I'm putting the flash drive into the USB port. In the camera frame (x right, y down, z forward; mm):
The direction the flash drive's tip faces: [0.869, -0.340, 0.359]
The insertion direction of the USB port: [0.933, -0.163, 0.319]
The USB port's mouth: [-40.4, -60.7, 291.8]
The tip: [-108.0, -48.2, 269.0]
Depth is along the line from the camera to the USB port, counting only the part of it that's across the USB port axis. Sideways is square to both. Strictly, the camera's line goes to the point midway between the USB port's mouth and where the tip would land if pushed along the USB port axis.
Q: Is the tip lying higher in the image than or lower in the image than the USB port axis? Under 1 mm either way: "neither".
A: neither

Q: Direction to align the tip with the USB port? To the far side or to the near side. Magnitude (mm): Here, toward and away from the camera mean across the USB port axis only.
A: Near side, 0.2 mm

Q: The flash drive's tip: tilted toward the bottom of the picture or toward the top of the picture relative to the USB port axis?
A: Up

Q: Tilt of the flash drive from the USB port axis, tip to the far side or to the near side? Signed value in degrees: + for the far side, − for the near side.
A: 5
